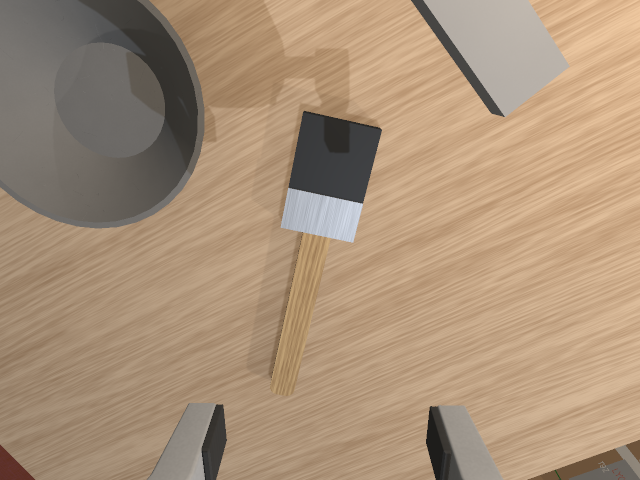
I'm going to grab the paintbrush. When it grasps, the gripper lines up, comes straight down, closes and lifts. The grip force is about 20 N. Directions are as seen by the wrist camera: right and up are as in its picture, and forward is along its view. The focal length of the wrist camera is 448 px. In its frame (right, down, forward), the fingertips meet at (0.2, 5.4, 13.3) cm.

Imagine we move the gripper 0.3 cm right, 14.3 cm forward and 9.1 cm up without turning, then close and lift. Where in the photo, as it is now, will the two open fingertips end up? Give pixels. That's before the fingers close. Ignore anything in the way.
(279, 180) and (376, 180)

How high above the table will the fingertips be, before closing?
0.6 cm

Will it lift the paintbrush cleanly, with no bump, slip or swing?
Yes.

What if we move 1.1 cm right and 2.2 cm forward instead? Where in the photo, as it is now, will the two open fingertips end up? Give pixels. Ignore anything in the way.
(271, 394) and (444, 396)

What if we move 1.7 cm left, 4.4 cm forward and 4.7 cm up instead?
(205, 258) and (356, 258)

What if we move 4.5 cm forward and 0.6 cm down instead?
(249, 390) and (400, 391)
